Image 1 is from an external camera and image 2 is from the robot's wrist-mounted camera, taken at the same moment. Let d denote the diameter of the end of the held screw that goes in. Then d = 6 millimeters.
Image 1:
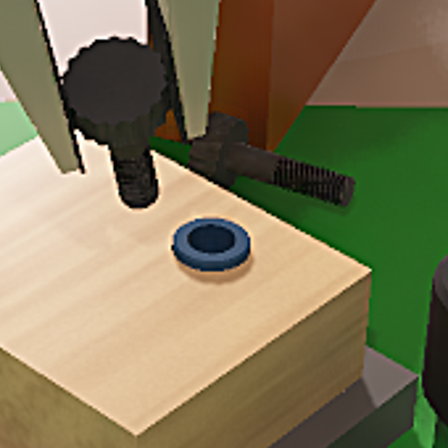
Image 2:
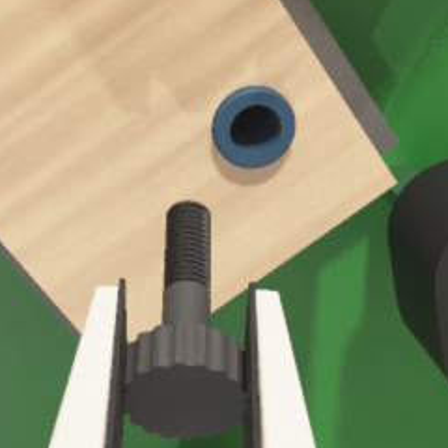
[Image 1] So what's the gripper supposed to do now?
Swing the held screw's rear end 6° right and 24° away from the camera, pivoting on its tip. Move the held screw 11 mm right and 9 mm away from the camera. Then push it straight in.
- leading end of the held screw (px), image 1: x=139, y=193
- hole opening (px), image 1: x=211, y=239
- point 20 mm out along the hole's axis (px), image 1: x=215, y=130
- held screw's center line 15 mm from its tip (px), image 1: x=127, y=138
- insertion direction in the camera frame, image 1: [-0.04, 0.81, 0.59]
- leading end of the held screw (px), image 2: x=188, y=215
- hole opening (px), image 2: x=255, y=130
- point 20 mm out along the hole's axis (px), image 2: x=296, y=181
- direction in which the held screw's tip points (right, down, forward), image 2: [0.03, -0.69, 0.73]
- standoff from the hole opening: 15 mm
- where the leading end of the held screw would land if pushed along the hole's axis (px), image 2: x=168, y=174
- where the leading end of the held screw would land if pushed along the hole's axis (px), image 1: x=139, y=272

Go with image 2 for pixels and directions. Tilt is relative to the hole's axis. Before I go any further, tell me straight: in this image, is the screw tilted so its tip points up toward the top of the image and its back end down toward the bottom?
Yes

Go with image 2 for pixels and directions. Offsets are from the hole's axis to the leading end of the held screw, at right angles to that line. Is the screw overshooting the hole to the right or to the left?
left

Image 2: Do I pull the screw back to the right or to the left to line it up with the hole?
right
